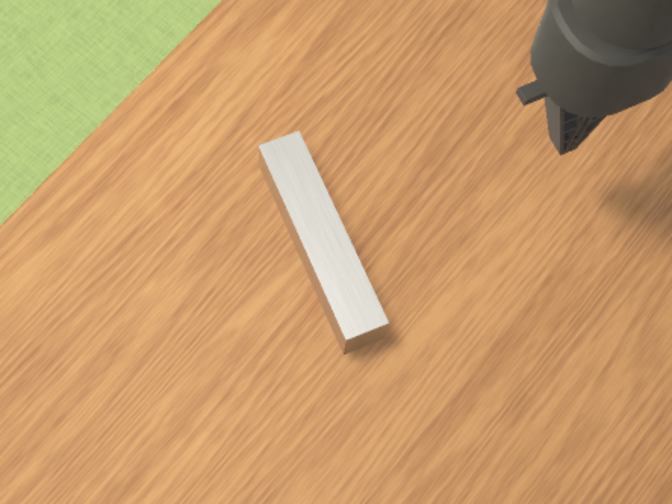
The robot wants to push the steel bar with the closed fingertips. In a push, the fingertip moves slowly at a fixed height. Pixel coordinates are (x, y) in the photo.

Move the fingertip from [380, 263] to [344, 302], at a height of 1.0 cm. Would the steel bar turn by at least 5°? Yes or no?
Yes
